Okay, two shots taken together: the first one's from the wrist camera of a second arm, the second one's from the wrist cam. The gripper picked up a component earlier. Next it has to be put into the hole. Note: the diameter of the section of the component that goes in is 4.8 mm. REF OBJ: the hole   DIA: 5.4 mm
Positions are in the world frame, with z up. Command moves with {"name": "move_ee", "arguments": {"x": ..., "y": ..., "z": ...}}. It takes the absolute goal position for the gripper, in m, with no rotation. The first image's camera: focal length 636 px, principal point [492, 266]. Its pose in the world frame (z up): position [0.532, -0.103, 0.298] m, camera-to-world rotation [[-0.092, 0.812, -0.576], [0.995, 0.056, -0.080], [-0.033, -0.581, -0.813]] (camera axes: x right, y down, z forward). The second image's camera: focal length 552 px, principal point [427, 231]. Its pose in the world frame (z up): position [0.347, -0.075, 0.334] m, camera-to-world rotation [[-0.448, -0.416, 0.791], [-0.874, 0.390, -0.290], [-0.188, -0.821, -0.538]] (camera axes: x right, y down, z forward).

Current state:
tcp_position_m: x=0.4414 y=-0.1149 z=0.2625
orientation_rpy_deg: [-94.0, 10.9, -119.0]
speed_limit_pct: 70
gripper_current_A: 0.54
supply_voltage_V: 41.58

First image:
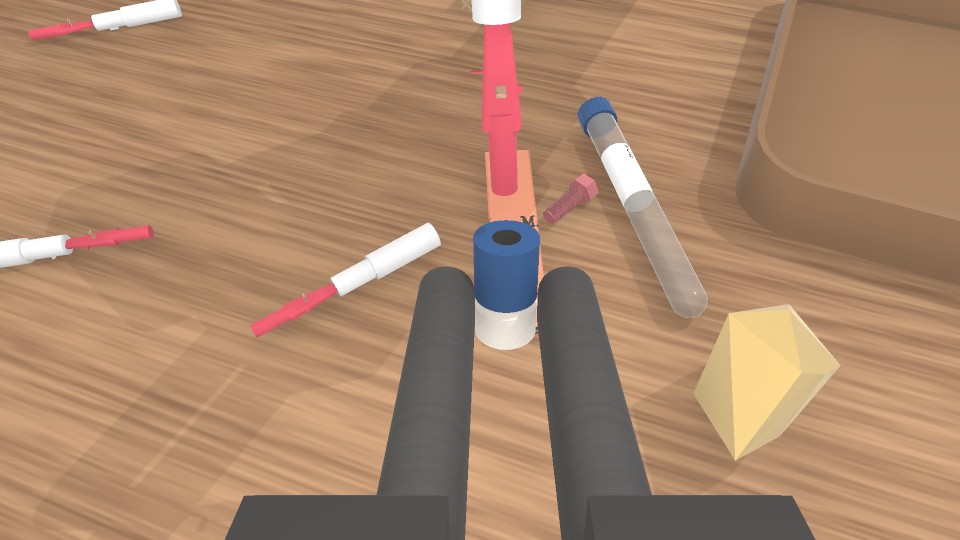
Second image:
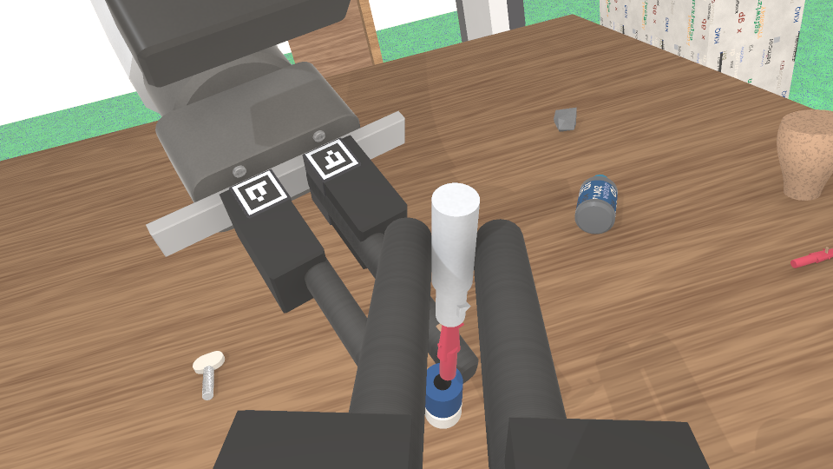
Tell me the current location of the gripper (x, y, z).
x=0.4414 y=-0.1149 z=0.2625
